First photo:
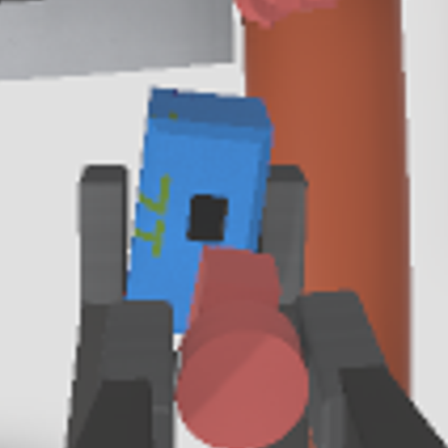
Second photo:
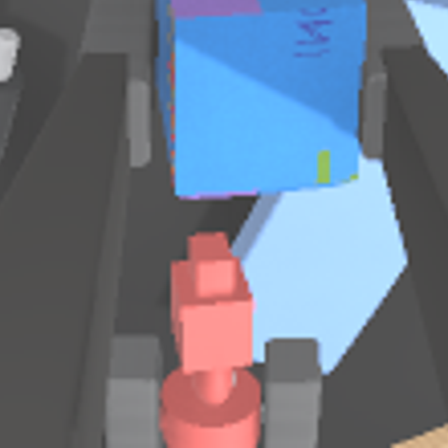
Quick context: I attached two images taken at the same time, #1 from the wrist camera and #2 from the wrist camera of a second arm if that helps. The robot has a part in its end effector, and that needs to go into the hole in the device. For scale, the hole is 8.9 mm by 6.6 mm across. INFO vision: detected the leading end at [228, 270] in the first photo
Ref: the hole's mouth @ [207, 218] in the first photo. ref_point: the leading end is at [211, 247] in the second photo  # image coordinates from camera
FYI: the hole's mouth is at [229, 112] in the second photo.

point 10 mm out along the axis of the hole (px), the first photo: [209, 238]
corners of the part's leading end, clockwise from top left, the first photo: [215, 244], [251, 249], [241, 295], [206, 290]
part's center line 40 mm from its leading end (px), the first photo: [241, 386]
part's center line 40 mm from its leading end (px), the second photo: [211, 422]
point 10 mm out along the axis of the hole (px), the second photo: [228, 169]
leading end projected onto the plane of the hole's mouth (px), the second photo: [211, 112]
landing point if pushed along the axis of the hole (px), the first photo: [221, 219]
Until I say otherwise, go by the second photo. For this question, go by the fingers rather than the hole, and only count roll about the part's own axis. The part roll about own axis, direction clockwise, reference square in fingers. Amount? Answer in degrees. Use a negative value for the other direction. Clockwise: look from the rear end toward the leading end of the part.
+12
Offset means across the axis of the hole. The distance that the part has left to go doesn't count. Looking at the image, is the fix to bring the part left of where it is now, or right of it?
The fix is to bring it right.
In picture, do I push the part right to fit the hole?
Yes
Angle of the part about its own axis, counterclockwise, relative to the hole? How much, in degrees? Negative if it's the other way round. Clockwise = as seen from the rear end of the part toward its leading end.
-3
